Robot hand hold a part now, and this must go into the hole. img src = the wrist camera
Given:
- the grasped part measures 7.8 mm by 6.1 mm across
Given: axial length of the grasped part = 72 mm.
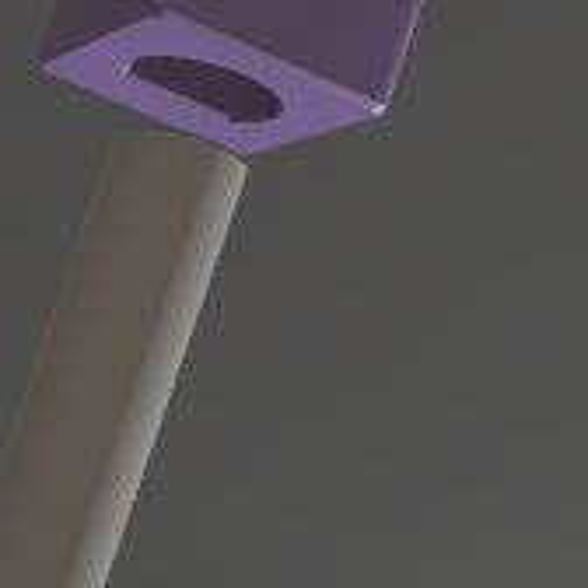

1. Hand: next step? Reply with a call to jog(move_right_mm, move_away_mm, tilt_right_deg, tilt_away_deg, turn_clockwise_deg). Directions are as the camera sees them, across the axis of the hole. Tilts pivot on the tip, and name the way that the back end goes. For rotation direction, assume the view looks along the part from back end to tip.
jog(0.0, 0.0, 0, 0, 0)
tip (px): x=180, y=151
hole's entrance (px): x=201, y=90
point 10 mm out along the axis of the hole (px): x=145, y=253
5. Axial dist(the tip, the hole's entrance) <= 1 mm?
no
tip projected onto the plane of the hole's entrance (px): x=201, y=90
